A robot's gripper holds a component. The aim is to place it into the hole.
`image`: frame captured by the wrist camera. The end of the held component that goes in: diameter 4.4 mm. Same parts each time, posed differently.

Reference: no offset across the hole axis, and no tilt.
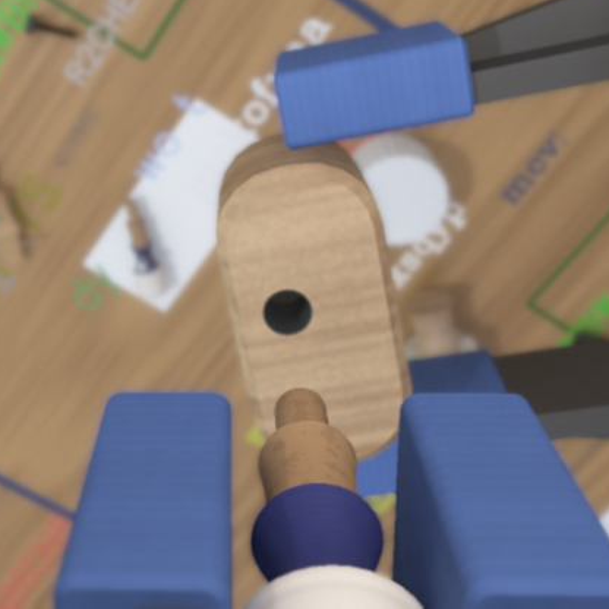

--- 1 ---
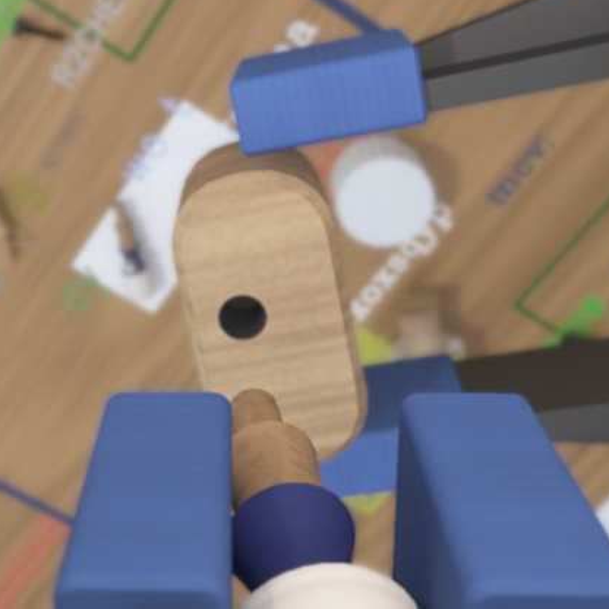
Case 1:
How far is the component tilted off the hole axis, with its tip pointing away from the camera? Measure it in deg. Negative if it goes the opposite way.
0
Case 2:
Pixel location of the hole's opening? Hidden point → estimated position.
(242, 317)

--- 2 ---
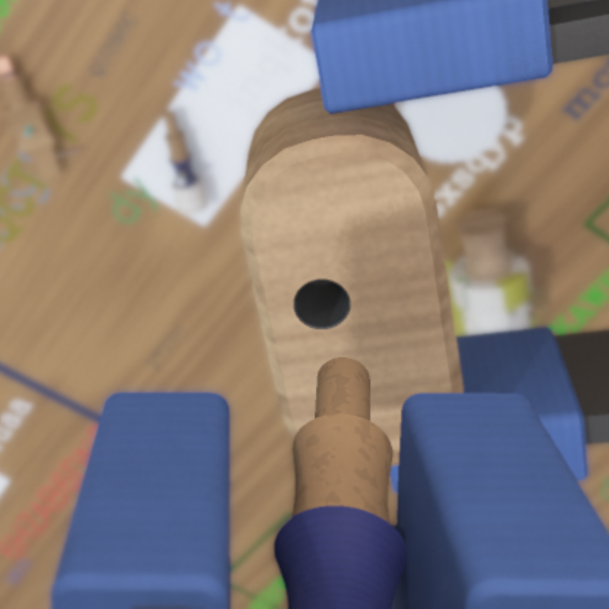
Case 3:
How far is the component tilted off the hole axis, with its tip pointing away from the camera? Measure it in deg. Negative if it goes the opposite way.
-7
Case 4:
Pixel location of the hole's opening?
(321, 304)

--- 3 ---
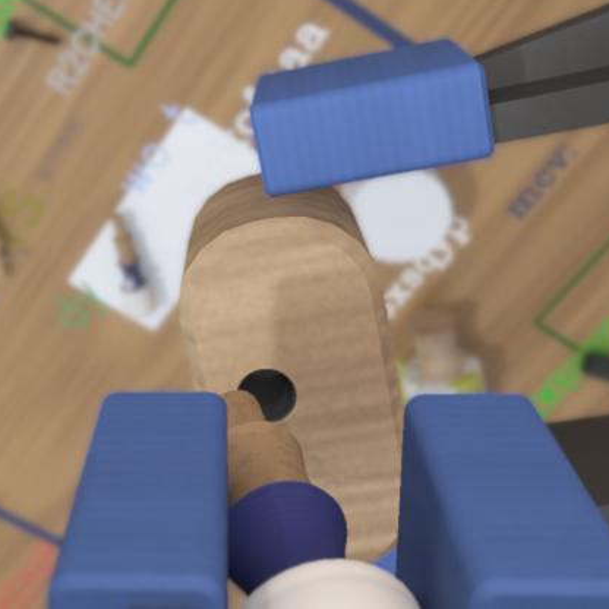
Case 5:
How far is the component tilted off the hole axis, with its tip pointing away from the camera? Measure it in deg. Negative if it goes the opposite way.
0
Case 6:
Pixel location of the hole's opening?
(266, 396)

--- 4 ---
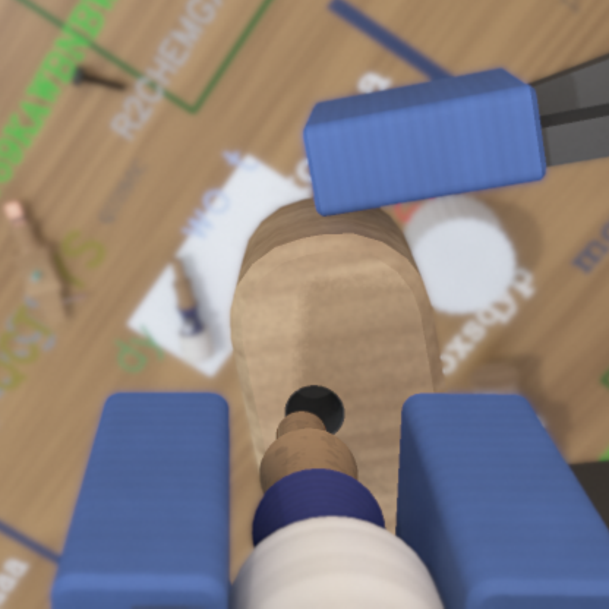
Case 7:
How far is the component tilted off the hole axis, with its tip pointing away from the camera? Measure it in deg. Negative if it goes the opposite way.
6
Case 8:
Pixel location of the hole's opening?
(314, 413)

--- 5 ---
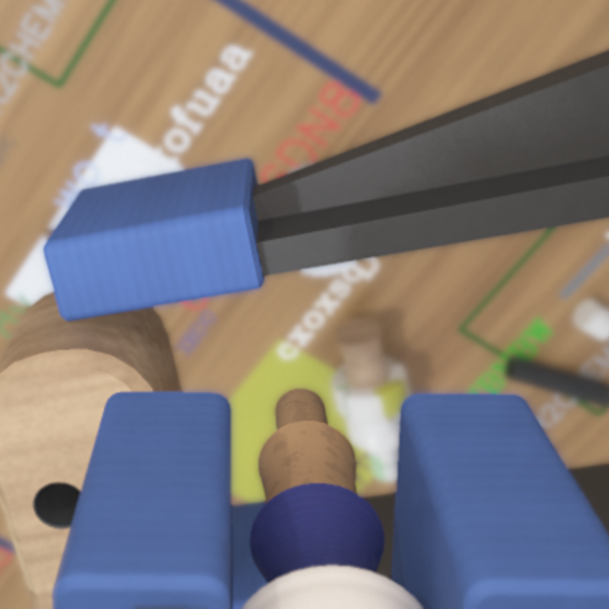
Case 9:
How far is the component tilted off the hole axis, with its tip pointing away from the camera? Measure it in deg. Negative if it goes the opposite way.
1
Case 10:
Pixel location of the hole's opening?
(60, 505)

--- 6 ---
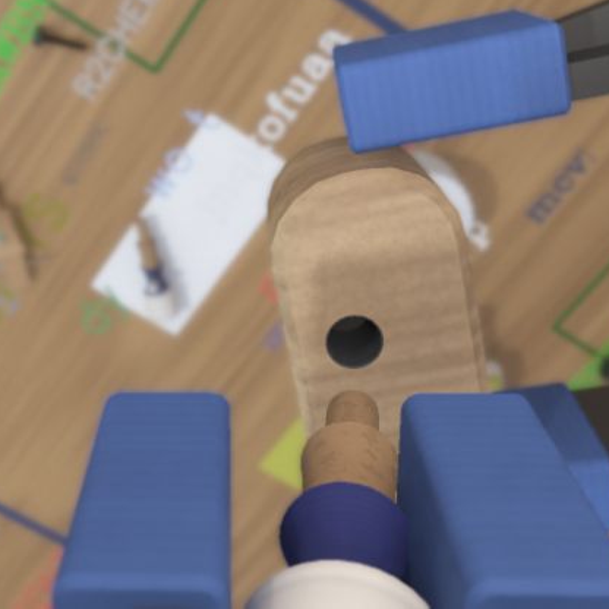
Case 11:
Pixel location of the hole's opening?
(354, 342)

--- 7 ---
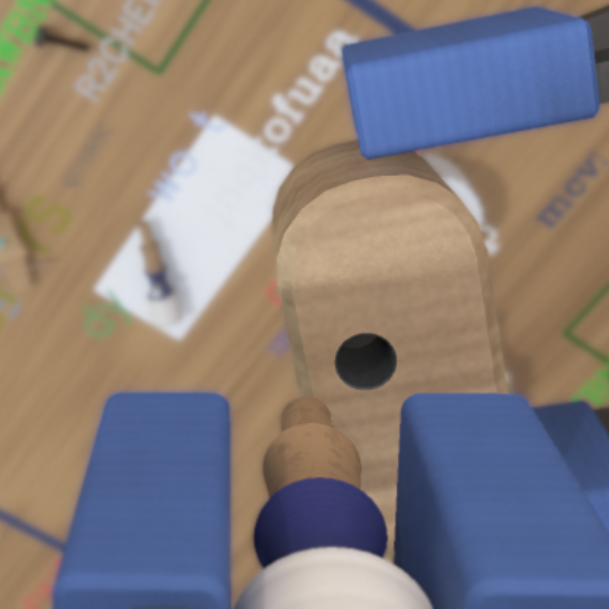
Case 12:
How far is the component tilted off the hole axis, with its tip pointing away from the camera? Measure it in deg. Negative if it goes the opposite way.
2
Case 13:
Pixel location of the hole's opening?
(365, 361)
